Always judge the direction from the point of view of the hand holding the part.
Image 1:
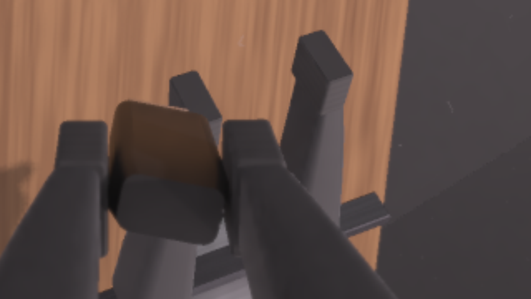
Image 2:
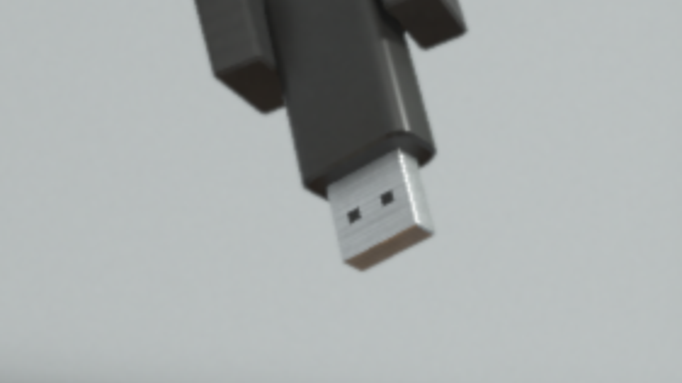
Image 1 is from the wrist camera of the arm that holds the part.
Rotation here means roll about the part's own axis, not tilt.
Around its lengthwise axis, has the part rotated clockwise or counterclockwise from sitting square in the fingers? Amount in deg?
clockwise, 12°
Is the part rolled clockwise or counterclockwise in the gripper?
clockwise
